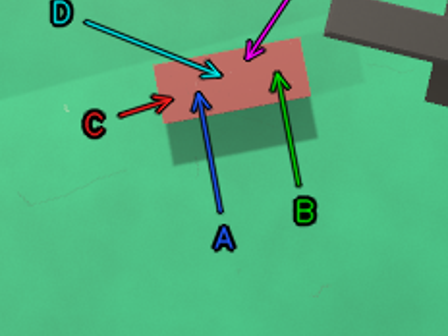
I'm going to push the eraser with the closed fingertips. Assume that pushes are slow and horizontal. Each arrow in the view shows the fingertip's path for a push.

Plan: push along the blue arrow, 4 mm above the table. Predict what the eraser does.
It slides, and turns clockwise by about 25° (seen from above).

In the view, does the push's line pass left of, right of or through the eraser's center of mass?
Left of it

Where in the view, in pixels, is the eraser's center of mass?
(232, 81)

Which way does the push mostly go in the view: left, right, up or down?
up

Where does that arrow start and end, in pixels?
From (220, 211) to (198, 93)
